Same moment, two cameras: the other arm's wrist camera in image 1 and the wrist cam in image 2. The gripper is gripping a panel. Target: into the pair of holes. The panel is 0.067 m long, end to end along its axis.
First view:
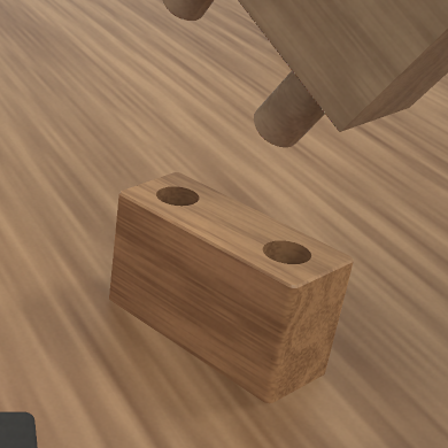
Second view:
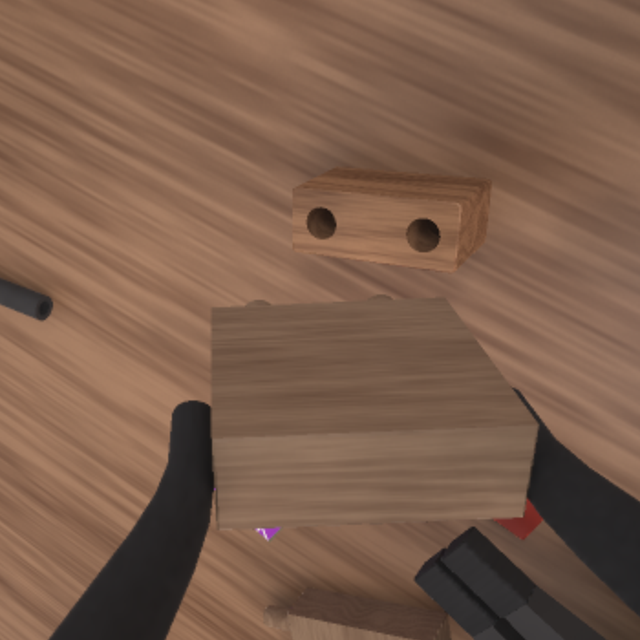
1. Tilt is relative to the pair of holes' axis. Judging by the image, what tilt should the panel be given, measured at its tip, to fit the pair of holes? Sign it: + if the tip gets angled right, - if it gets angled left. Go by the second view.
32.3°
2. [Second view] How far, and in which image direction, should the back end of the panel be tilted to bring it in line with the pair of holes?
32.3° to the left
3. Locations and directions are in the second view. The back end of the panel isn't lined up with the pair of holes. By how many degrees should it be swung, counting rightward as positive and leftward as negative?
-32.3°
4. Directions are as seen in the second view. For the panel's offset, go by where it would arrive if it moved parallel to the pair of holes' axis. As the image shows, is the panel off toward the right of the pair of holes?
Yes
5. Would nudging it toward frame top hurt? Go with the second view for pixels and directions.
No
